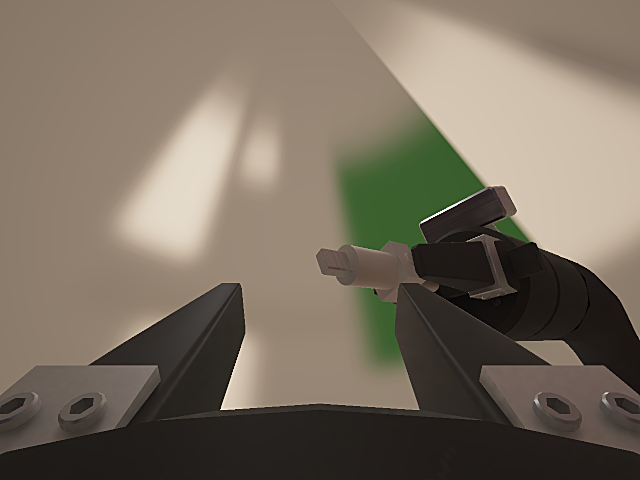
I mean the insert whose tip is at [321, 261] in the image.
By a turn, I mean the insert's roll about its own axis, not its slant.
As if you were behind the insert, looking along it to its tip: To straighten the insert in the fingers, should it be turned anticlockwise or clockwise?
anticlockwise
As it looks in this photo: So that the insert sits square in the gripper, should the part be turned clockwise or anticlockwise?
clockwise
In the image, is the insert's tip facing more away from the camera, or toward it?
toward
